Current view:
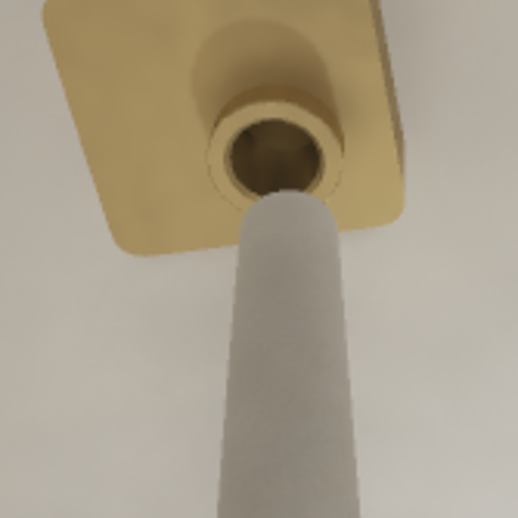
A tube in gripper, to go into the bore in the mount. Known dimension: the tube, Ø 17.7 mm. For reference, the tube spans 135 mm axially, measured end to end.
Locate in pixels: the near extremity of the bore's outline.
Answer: (280, 123)
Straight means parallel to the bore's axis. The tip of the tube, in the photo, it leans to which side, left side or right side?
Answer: left
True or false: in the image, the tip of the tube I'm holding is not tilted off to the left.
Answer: False
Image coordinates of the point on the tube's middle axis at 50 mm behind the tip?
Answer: (288, 411)
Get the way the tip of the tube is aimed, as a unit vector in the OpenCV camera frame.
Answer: [-0.05, -0.44, 0.90]
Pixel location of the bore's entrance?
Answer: (274, 163)
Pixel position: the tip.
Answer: (289, 234)
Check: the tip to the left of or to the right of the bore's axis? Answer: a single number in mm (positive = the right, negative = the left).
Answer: 5.1
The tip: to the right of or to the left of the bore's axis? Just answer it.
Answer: right
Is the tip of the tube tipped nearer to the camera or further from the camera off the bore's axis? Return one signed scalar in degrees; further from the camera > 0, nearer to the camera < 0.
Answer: 4
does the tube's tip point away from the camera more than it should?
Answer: yes
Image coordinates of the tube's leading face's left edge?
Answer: (240, 227)
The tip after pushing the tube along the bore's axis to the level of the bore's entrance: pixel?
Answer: (299, 165)
